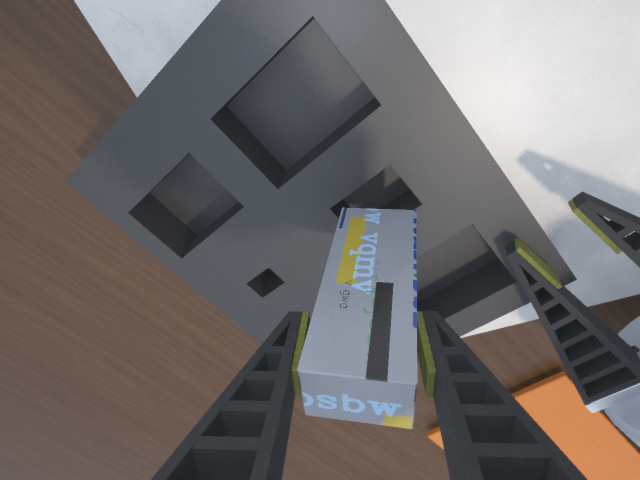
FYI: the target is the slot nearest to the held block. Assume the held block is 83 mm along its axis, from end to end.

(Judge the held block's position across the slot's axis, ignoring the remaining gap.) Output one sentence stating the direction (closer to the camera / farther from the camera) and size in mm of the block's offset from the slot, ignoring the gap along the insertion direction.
The block is 5.8 mm farther from the camera.
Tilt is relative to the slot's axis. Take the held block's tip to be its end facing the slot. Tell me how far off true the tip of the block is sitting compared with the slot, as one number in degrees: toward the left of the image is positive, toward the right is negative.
-6°
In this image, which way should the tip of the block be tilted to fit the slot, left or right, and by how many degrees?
Left, 6 degrees
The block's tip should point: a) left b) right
a
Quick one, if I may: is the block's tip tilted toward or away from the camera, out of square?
Toward
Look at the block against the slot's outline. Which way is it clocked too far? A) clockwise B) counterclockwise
A
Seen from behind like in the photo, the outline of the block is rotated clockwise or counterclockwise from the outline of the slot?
clockwise
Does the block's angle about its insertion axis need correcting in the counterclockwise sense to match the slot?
Yes.
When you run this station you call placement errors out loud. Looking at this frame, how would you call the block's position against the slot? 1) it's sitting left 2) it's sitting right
2
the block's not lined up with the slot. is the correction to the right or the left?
to the left
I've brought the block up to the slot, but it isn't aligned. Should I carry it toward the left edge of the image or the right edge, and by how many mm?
The left edge, 0.8 mm
